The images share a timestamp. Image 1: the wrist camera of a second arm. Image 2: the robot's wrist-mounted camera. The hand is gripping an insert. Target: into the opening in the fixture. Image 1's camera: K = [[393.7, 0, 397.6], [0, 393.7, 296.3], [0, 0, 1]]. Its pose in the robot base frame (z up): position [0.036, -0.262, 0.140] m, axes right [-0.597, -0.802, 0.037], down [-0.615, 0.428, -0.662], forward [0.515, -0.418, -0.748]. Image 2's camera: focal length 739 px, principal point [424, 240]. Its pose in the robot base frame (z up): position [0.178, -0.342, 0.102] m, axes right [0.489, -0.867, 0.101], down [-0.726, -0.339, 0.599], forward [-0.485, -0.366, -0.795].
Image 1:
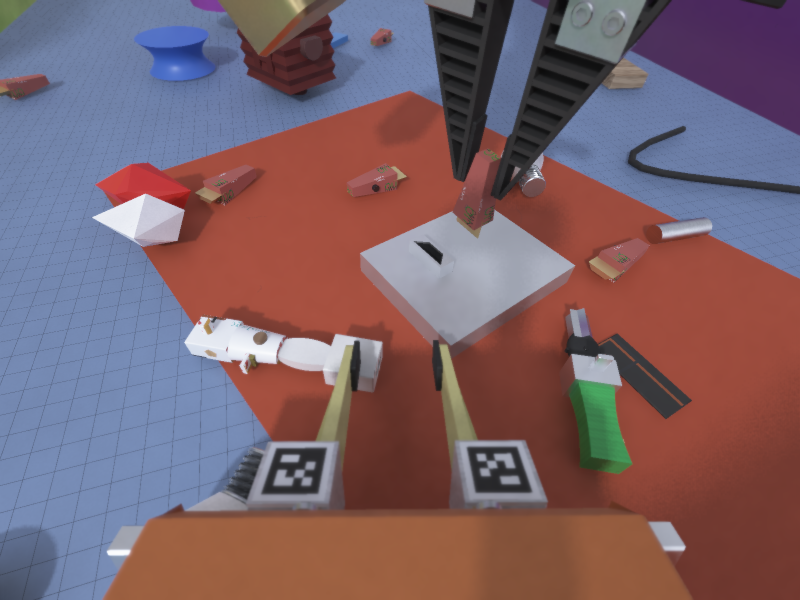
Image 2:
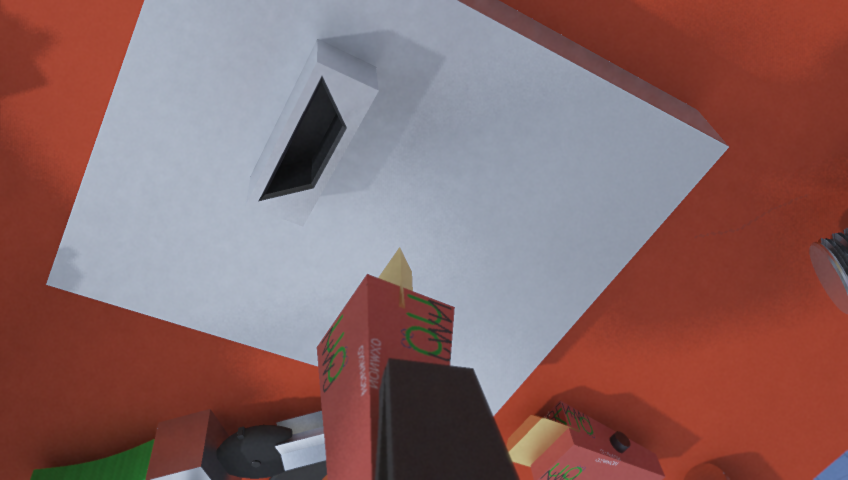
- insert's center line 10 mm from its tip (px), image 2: [384, 346]
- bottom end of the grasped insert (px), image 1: [469, 228]
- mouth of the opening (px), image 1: [431, 250]
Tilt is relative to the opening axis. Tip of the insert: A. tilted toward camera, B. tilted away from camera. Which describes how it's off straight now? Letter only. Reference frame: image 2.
A
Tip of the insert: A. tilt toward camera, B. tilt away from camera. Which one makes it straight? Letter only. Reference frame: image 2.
B
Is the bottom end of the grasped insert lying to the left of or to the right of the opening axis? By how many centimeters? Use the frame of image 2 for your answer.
0.89 cm right
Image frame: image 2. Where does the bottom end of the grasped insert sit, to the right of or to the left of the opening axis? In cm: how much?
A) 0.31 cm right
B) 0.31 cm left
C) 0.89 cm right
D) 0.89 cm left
C
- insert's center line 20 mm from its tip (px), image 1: [479, 191]
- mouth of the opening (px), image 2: [309, 150]
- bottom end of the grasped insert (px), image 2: [384, 287]
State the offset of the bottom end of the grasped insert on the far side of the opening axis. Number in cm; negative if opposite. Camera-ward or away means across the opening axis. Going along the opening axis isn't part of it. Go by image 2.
1.33
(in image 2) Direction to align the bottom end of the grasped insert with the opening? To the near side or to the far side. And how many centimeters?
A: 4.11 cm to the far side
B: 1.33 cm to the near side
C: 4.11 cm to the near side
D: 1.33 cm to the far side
B
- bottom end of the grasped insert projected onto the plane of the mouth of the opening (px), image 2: [379, 232]
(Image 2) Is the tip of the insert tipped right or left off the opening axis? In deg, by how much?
3 degrees right
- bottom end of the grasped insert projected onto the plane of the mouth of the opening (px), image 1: [465, 248]
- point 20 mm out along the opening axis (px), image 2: [305, 245]
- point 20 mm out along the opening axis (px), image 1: [436, 215]
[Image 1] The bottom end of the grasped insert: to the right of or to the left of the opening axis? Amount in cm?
1.51 cm right
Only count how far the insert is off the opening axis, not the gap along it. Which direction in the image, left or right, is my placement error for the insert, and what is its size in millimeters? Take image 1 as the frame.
Right, 15.1 mm
